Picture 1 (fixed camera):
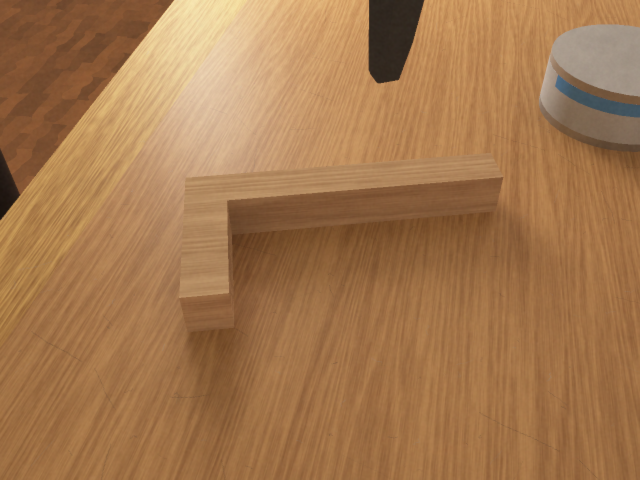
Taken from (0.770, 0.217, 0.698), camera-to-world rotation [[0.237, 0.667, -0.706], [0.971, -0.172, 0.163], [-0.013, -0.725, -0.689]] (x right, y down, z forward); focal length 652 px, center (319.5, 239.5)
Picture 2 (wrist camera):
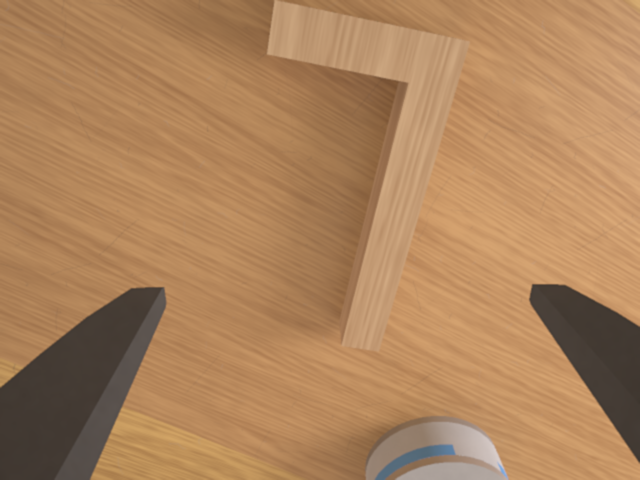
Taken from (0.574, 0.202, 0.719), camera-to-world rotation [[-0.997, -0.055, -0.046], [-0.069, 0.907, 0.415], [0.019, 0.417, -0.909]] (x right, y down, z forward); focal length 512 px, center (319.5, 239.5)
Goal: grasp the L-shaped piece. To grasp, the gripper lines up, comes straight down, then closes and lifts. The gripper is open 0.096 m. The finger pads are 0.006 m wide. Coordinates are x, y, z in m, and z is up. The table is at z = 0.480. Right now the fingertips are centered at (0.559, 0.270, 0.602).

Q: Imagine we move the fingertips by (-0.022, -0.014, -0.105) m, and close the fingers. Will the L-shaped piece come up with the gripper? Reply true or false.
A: true

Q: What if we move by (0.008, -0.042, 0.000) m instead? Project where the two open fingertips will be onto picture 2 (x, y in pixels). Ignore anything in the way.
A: (118, 135) and (538, 133)

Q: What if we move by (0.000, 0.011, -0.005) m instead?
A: (172, 320) and (514, 317)

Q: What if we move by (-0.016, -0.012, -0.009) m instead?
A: (231, 240) and (586, 238)
